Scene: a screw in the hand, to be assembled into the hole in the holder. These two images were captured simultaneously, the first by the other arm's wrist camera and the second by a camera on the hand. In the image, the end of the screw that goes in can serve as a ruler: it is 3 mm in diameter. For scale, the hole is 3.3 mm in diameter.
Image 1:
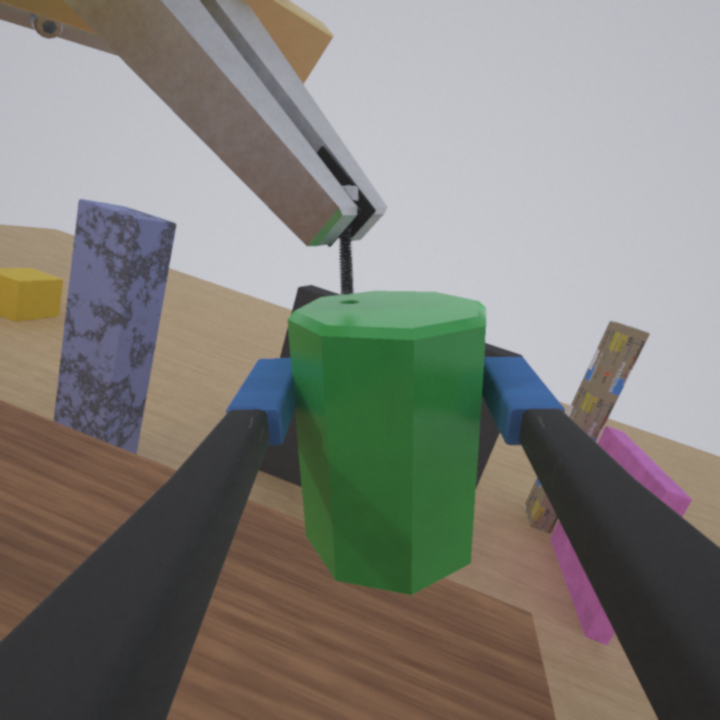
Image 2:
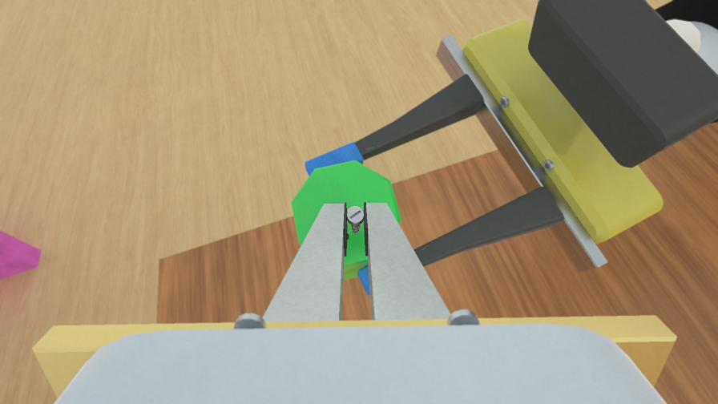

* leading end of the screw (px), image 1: (347, 293)
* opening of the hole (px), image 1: (349, 302)
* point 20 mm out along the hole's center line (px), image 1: (345, 203)
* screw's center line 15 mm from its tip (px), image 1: (344, 216)
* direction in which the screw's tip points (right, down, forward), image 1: [0.03, 0.95, 0.32]
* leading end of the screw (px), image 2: (355, 229)
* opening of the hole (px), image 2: (344, 236)
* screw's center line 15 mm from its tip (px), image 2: (355, 218)
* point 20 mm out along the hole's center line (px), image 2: (342, 223)
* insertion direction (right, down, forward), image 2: [0.00, 0.29, 0.96]
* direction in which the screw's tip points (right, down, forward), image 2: [-0.01, 0.29, 0.96]
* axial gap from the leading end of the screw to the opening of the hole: 0.26 cm
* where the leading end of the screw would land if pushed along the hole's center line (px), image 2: (355, 230)
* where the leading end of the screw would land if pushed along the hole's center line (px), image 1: (347, 306)
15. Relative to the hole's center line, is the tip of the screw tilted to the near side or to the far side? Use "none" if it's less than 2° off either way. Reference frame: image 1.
none
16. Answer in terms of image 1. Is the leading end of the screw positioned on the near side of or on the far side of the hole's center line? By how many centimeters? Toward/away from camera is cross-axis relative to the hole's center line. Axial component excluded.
near side, 0.45 cm
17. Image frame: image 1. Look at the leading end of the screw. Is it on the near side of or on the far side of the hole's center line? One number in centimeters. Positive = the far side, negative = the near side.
-0.45
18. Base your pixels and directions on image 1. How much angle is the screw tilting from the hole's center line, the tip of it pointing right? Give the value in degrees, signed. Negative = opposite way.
0
